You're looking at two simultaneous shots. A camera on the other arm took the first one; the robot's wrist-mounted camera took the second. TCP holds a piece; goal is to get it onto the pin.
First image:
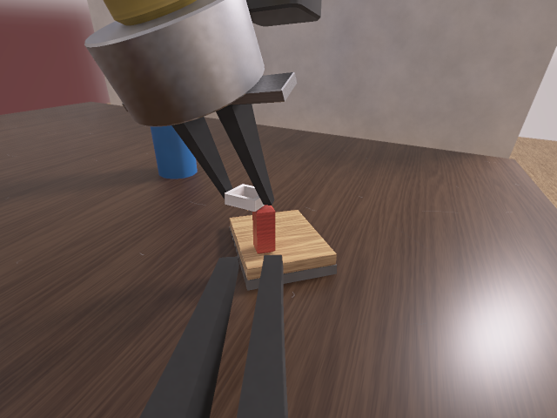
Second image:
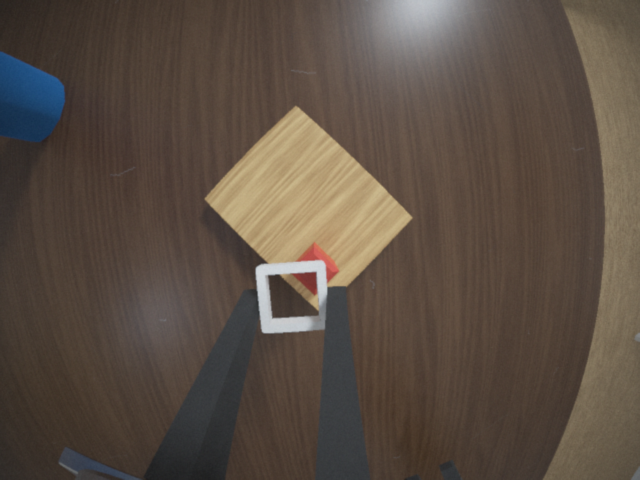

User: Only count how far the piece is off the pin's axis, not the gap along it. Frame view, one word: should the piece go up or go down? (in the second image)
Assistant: up
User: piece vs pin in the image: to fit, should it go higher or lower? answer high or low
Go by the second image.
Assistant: high
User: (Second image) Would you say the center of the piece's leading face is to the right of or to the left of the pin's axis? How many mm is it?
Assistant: left, 8.0 mm
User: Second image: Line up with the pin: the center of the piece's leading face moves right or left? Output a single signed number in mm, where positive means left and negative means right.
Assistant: -8.0
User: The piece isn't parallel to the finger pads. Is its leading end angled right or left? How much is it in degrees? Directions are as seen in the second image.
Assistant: left, 7.8°
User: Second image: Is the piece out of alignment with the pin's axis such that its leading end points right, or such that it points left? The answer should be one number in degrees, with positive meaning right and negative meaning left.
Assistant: -2.3
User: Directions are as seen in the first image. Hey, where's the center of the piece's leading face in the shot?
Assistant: (248, 202)
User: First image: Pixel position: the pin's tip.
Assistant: (263, 206)
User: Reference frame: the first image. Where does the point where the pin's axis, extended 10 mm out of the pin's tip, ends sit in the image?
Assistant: (263, 193)
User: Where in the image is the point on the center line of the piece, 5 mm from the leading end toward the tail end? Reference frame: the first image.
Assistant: (248, 196)
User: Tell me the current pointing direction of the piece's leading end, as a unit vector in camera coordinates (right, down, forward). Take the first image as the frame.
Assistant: [-0.06, 0.92, 0.39]
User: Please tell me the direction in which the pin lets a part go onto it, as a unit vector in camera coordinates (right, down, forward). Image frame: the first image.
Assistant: [-0.01, 0.91, 0.41]
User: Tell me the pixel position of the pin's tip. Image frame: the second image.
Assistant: (314, 272)
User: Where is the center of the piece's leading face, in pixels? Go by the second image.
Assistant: (293, 294)
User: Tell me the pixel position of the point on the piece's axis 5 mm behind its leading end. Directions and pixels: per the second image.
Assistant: (293, 296)
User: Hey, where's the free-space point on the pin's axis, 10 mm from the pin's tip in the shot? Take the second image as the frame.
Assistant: (314, 276)
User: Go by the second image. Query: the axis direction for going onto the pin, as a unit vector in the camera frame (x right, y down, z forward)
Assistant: [-0.02, -0.05, 1.00]
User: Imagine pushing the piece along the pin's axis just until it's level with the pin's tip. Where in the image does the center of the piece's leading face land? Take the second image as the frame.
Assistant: (294, 291)
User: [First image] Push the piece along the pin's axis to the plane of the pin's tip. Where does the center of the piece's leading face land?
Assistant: (248, 207)
